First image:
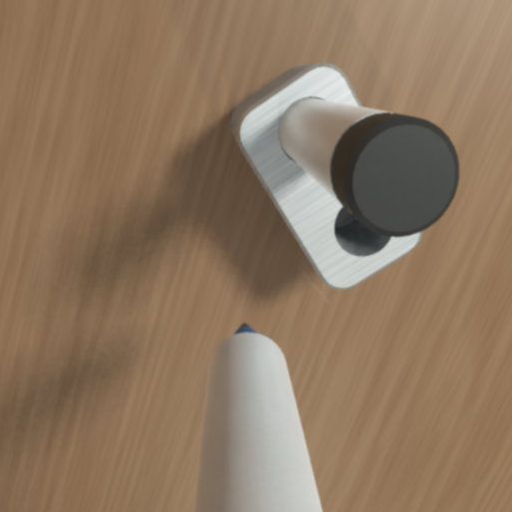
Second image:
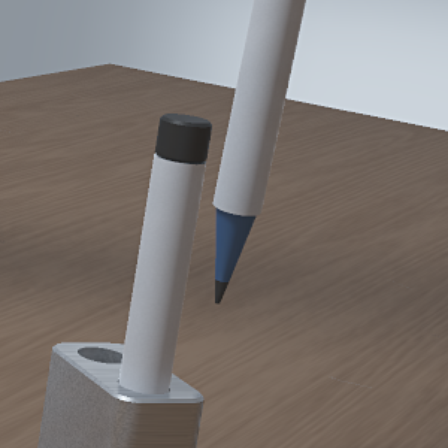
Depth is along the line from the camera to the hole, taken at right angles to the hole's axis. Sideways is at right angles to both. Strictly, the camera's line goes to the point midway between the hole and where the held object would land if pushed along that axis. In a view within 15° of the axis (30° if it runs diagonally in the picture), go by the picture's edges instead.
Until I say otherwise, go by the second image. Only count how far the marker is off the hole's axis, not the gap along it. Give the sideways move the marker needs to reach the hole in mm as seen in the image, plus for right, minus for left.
-35.1 mm
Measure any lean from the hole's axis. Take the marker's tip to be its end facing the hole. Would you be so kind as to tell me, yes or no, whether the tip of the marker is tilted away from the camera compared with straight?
Yes
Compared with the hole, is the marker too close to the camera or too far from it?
Too far
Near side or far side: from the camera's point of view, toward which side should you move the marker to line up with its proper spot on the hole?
Near side
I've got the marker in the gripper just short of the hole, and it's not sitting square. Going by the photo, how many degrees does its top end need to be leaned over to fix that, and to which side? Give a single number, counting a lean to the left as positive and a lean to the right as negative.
2°
